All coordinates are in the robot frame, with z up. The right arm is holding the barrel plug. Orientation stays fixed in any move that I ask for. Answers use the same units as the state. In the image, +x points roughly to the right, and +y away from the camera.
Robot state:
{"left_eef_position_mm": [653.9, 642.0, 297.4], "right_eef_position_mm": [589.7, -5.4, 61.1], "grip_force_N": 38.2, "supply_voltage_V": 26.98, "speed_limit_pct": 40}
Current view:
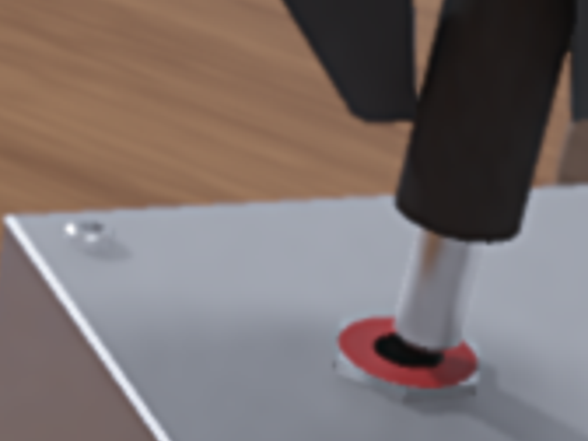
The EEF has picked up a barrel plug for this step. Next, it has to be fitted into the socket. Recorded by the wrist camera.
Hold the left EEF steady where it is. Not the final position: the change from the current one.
[0.0, 0.0, 0.0]
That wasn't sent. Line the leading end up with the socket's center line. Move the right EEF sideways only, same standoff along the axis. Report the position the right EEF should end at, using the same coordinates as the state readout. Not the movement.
[588.6, -5.4, 61.1]
